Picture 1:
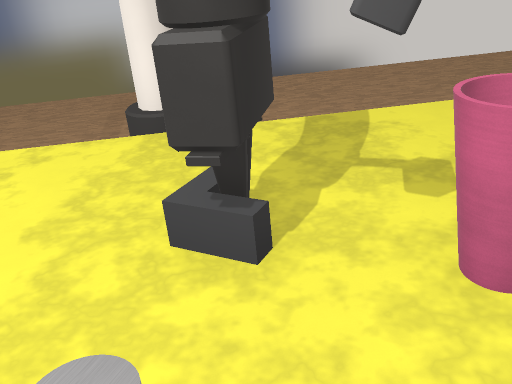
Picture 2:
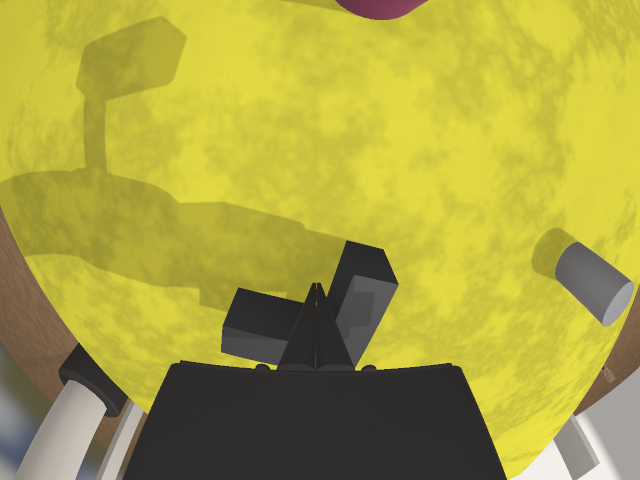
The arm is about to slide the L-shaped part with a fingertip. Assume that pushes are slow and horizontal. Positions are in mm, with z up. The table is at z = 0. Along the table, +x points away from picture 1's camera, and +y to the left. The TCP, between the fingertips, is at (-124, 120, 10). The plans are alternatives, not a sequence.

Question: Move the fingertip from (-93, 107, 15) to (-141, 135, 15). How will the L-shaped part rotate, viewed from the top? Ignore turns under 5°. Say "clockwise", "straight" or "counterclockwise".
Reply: clockwise

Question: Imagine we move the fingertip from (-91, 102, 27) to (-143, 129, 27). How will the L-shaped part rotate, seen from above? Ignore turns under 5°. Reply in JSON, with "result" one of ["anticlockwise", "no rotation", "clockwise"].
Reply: {"result": "clockwise"}

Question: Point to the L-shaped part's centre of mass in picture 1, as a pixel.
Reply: (217, 211)
